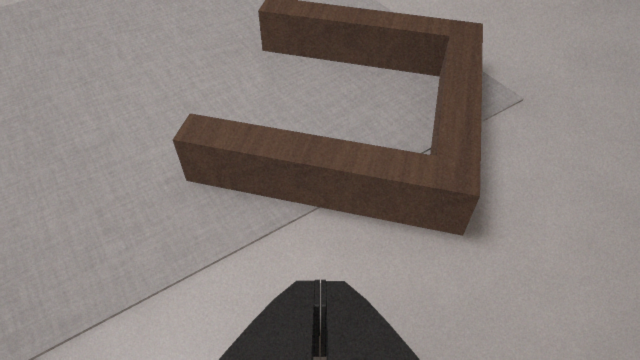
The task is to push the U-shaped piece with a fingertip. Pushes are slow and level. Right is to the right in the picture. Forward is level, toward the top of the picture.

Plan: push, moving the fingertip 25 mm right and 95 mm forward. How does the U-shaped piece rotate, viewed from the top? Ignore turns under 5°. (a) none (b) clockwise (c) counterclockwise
a

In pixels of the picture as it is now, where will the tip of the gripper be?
(373, 115)

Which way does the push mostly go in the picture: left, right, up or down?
up

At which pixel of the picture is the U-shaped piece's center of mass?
(376, 99)

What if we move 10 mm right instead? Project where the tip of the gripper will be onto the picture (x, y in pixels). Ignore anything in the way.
(351, 302)

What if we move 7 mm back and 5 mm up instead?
(320, 316)
